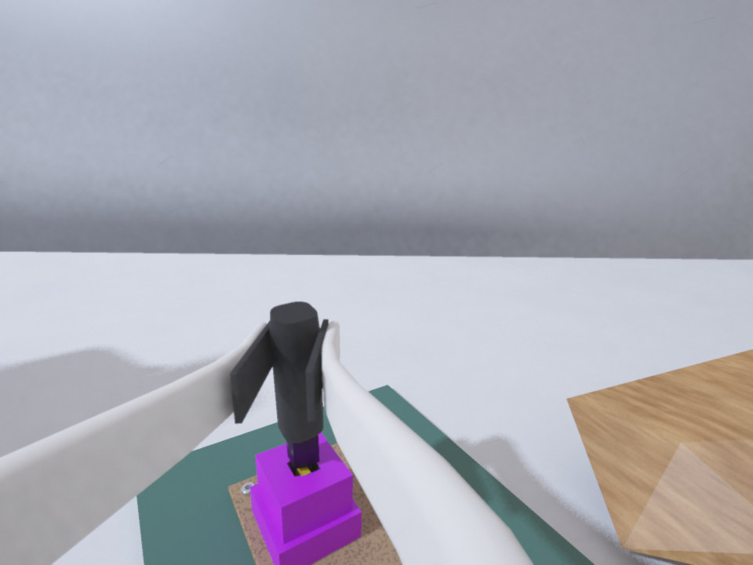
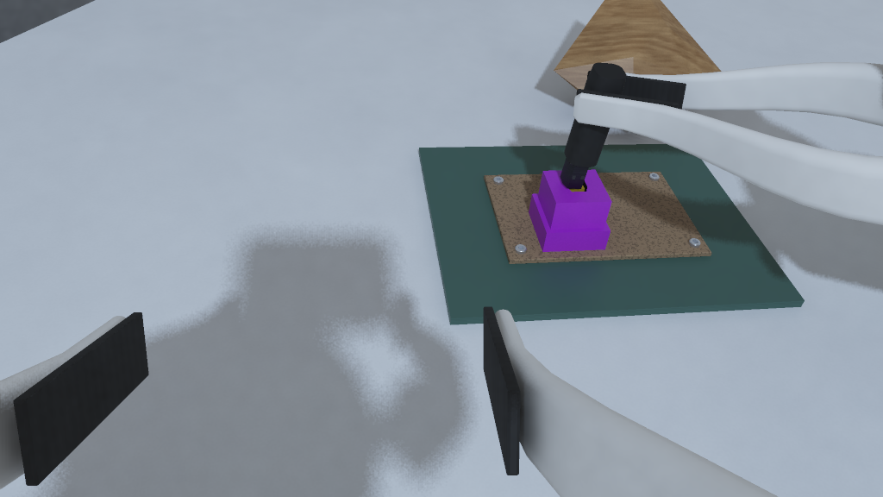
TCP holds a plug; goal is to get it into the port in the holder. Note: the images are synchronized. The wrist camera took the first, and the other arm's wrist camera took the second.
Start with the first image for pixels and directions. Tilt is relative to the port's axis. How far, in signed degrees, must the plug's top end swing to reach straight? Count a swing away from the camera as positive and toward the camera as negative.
+4°

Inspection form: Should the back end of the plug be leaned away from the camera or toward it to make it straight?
The back end should be leaned 4° away from the camera.

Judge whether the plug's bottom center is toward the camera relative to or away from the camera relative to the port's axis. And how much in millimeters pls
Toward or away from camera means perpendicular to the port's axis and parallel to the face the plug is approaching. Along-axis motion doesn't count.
2.0 mm away
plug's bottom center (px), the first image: [302, 458]
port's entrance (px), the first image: [302, 464]
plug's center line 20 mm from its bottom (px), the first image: [299, 404]
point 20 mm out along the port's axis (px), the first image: [300, 407]
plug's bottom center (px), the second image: [571, 183]
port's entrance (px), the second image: [576, 185]
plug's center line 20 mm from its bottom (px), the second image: [586, 140]
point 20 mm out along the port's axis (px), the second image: [587, 142]
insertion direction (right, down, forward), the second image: [-0.06, 0.75, 0.66]
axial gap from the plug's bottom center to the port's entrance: 0.7 mm
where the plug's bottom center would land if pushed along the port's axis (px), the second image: [571, 184]
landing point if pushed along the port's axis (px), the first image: [302, 459]

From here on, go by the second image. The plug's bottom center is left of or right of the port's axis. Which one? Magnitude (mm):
2.0 mm left
